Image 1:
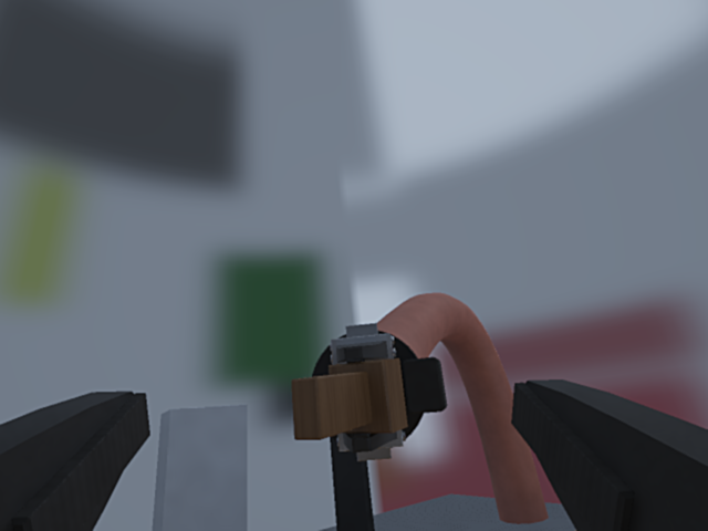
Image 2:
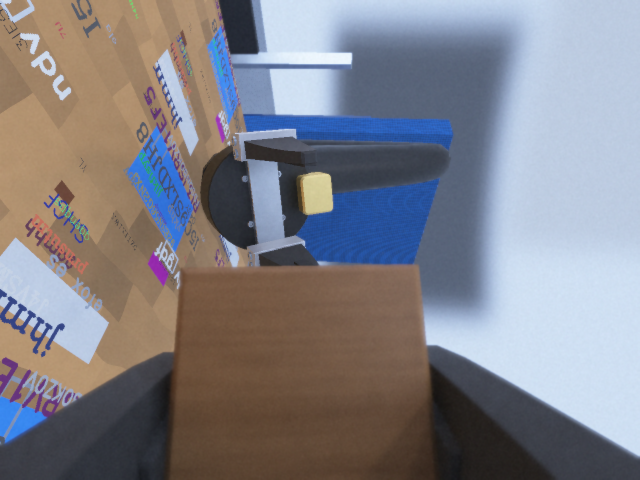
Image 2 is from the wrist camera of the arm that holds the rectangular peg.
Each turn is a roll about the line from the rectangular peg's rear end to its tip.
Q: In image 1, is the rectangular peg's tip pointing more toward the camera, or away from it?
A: Toward
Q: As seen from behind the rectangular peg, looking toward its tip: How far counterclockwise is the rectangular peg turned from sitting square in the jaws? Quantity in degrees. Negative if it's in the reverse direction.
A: 0.0
